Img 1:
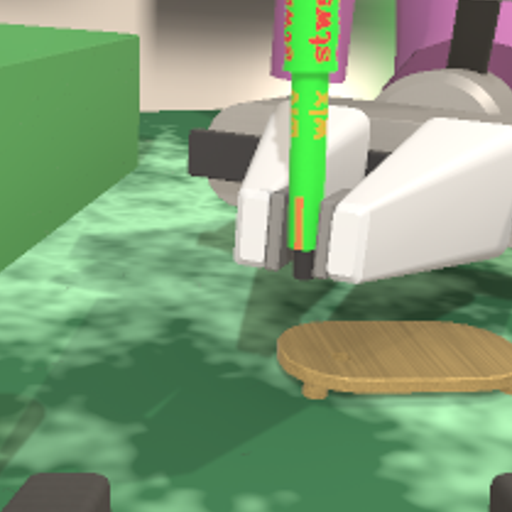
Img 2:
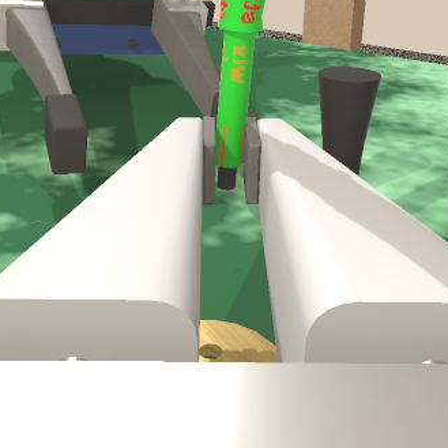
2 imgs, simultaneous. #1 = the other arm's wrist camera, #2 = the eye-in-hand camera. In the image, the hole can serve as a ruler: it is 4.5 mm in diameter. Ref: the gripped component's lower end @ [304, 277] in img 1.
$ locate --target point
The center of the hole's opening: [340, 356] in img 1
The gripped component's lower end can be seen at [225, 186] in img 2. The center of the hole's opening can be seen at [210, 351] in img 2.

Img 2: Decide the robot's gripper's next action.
Tilt the gripped component's rear end 3.5 deg left, pivoting on its lower end. Shift the gripped component 2.4 mm left and 24.0 mm to the near side. Then slide it straight in.
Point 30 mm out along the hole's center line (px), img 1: [357, 212]
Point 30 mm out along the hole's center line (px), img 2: [213, 208]
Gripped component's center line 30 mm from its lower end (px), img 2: [238, 45]
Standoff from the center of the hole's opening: 23.4 mm
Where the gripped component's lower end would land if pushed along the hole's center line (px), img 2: [223, 282]
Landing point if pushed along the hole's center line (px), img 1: [292, 399]

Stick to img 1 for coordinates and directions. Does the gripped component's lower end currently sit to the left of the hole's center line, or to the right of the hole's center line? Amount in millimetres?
Left, 8.4 mm

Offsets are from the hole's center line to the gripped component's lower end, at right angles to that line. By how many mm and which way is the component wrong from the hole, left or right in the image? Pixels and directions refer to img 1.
8.4 mm left

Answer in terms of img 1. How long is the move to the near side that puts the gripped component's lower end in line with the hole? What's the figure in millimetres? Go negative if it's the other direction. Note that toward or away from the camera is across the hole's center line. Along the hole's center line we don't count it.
-22.6

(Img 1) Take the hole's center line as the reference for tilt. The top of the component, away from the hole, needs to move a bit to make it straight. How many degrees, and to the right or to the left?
3.4° to the right

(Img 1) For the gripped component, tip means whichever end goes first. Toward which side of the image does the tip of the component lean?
Right
